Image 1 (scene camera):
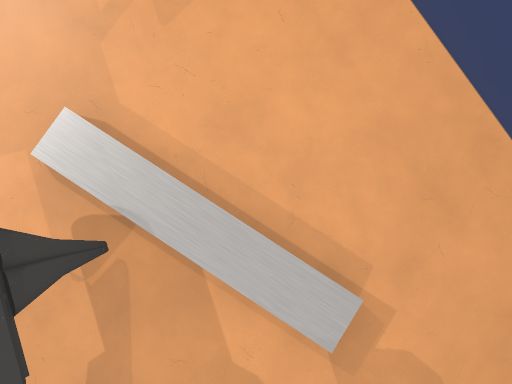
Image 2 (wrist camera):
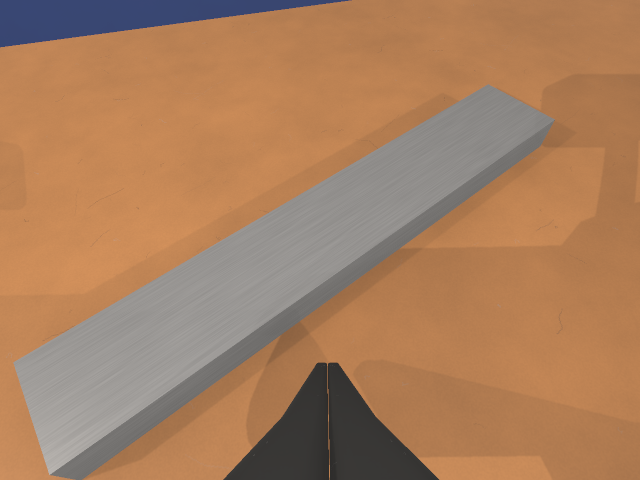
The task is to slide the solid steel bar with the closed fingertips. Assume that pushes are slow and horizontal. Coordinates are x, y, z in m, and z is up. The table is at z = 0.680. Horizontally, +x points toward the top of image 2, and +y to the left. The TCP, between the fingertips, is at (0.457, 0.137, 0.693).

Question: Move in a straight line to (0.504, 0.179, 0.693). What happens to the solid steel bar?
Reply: It slides, and turns clockwise by about 15° (seen from above).

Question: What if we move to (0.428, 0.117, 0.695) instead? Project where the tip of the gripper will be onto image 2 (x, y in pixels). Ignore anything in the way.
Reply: (390, 459)

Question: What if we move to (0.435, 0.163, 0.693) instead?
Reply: (249, 435)

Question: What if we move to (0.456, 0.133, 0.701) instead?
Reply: (339, 364)

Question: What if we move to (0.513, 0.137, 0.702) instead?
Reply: (325, 229)
